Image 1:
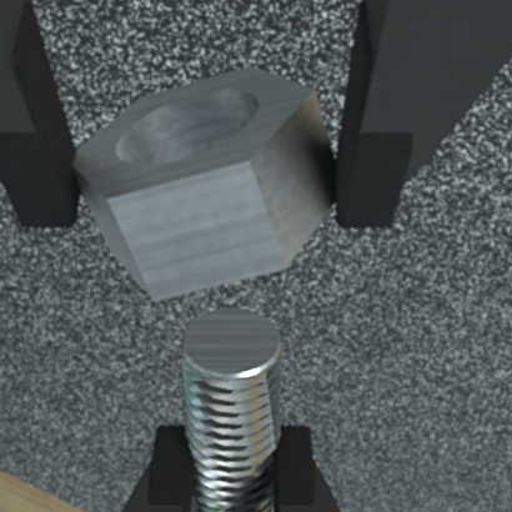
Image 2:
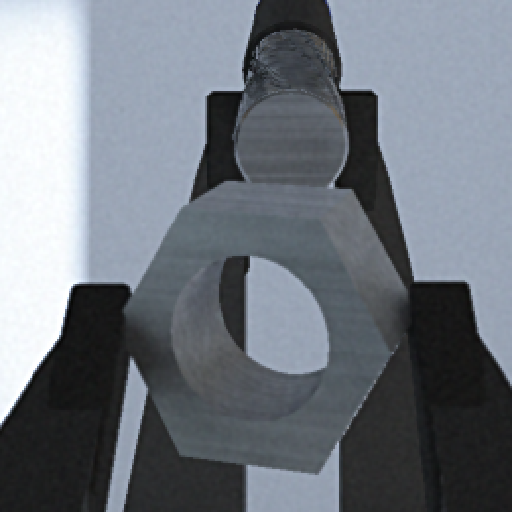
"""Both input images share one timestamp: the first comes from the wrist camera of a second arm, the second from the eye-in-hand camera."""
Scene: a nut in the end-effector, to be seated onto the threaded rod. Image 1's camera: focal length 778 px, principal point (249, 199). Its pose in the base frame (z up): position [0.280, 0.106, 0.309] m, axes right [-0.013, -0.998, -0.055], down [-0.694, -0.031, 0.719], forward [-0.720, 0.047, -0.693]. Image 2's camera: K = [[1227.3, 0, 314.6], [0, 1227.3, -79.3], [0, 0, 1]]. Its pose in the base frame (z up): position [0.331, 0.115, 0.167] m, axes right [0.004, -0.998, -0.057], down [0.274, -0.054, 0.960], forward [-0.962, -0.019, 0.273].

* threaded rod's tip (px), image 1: (231, 339)
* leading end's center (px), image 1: (224, 223)
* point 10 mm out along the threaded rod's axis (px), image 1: (230, 288)
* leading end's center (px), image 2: (288, 298)
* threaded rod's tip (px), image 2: (291, 146)
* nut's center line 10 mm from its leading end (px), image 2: (260, 327)
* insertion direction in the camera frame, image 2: [-0.02, -0.05, 1.00]
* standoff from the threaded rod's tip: 2.9 cm
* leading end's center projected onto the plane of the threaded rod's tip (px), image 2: (289, 222)
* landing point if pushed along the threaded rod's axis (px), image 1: (228, 391)

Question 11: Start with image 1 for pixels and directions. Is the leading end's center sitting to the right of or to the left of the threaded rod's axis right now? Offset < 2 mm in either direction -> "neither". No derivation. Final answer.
neither

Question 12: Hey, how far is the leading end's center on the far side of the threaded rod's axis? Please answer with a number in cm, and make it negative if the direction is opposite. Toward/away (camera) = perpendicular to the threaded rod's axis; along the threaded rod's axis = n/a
-1.0

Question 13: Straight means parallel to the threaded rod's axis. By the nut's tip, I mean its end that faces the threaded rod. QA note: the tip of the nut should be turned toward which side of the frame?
Left

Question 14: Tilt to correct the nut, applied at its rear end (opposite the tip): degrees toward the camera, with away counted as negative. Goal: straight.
3.3°

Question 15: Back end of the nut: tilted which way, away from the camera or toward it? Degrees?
Away from the camera, 3.3°
